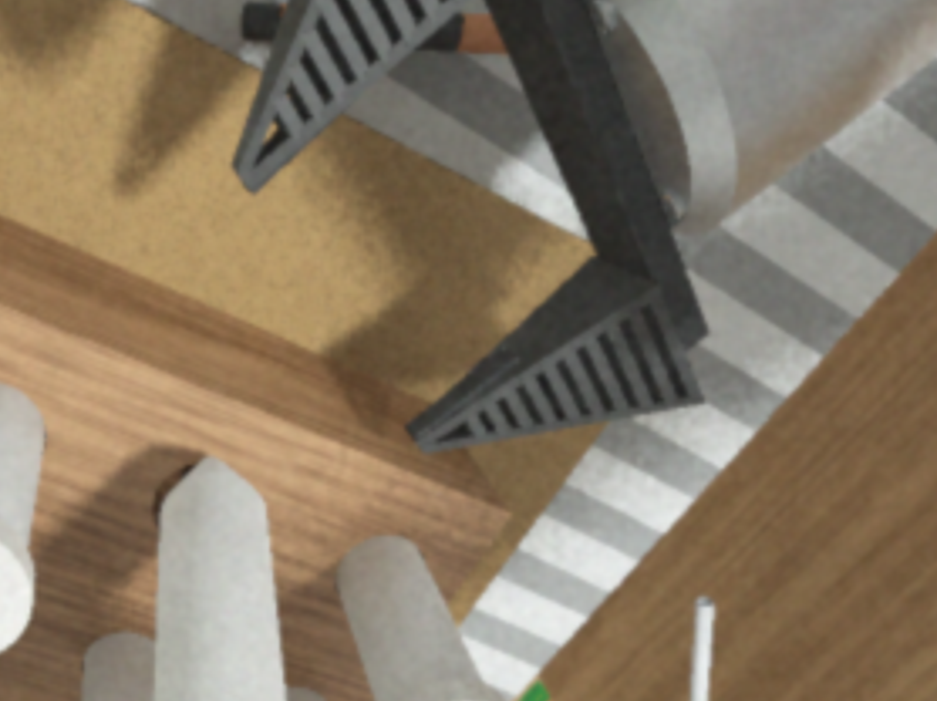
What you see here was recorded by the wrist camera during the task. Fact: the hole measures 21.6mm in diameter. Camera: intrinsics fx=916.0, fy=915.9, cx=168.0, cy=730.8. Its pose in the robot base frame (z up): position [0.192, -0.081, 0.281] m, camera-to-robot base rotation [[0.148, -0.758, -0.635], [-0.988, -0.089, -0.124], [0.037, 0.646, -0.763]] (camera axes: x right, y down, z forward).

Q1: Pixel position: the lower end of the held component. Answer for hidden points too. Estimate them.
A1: [211, 467]

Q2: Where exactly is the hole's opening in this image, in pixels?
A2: [199, 509]

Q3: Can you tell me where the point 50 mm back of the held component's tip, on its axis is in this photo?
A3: [216, 625]

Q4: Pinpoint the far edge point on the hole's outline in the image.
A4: [206, 550]

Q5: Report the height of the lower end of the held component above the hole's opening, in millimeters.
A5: 7.7 mm

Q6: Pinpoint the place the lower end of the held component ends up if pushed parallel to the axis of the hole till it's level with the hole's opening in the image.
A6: [208, 452]

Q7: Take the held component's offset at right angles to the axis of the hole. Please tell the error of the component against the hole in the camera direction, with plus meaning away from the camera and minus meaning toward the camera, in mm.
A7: -12.7 mm

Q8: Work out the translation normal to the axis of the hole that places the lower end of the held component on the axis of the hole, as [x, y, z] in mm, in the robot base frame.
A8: [-13.3, -0.3, 0.0]

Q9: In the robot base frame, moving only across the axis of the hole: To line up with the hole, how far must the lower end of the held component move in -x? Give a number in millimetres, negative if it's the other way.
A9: 13.3

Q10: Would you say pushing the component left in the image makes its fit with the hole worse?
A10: No

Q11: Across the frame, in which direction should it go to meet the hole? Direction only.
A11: left

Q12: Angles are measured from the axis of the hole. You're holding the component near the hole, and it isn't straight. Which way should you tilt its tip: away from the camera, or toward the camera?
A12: away

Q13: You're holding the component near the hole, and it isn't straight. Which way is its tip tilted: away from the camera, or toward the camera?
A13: toward

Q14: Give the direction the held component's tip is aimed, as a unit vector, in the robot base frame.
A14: [0.13, -0.03, -0.99]

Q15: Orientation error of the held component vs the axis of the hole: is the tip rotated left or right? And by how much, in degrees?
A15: Right, 4°
